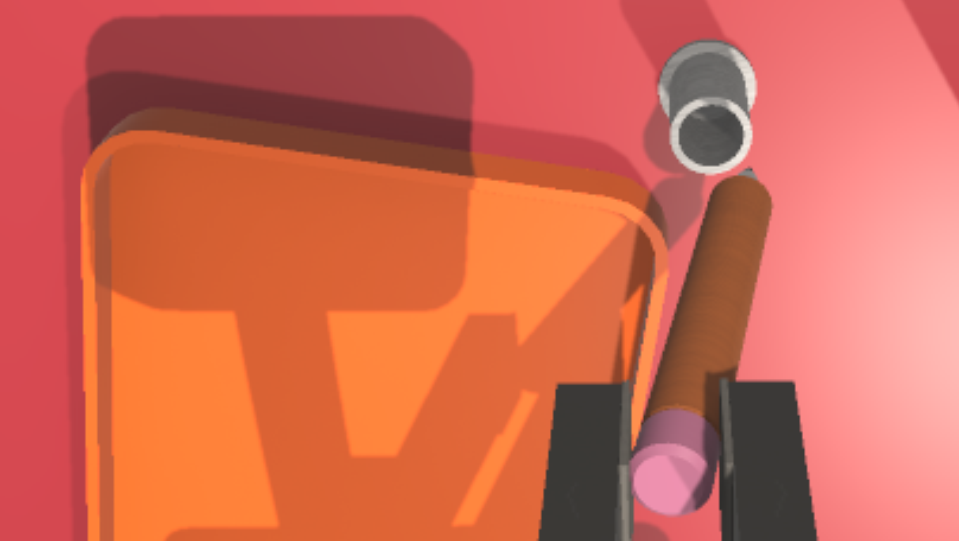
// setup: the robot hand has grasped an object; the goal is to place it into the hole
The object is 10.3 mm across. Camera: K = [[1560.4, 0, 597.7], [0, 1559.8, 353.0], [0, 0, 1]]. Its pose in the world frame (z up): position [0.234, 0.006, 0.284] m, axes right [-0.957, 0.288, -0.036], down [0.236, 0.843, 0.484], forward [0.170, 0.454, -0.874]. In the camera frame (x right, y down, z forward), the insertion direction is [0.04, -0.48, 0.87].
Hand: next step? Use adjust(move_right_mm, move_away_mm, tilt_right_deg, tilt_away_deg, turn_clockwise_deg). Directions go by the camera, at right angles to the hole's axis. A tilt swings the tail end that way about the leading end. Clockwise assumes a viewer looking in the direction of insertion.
adjust(-6.0, -3.0, 8, 1, 0)
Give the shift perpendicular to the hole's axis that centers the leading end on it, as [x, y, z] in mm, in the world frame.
[5.4, -3.9, 0.0]
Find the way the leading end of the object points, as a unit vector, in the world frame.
[-0.14, 0.03, -0.99]
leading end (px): (749, 169)
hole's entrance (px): (711, 136)
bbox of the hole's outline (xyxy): [678, 105, 743, 166]
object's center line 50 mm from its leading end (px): (714, 304)
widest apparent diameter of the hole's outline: 66 px
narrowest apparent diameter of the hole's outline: 61 px
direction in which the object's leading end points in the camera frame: [0.18, -0.48, 0.86]
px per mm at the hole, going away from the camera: 5.4
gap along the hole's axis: 10.2 mm
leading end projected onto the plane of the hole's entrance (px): (746, 147)
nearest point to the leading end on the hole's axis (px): (712, 157)
